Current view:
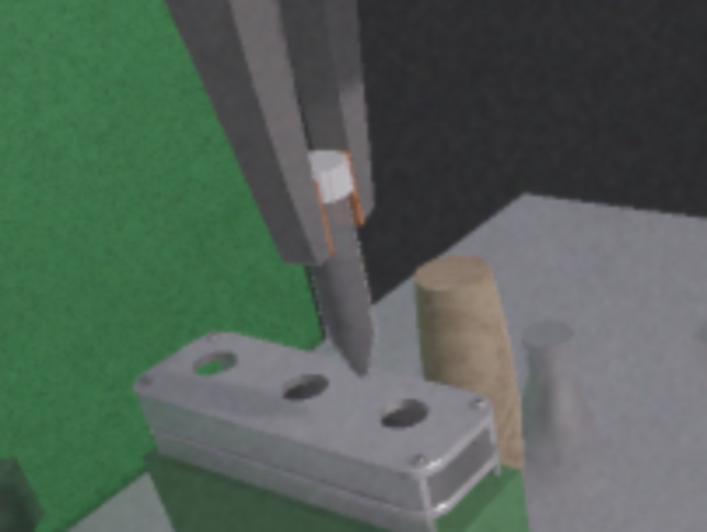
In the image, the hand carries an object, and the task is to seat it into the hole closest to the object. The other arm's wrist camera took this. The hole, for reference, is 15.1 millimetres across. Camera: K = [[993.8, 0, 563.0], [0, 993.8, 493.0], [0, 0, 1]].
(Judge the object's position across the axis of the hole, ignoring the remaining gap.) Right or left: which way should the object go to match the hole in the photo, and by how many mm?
Right, 9 mm
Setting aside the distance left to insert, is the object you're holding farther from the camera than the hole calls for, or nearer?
Nearer
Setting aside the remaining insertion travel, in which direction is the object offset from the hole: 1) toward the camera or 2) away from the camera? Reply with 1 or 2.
1
